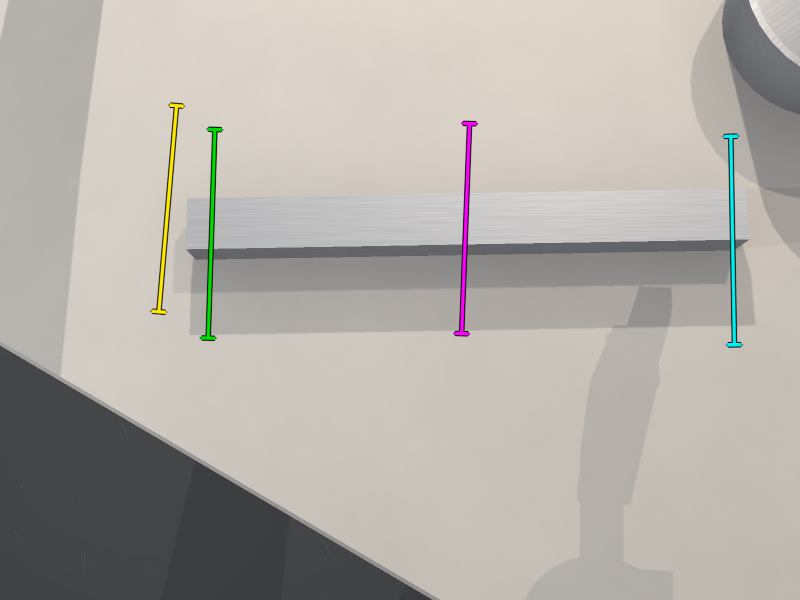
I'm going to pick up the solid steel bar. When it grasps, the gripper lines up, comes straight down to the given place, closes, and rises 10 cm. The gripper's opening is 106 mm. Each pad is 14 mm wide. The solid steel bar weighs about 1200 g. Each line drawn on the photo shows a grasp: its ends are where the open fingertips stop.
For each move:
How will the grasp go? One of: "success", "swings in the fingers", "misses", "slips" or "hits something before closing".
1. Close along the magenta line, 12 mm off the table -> success
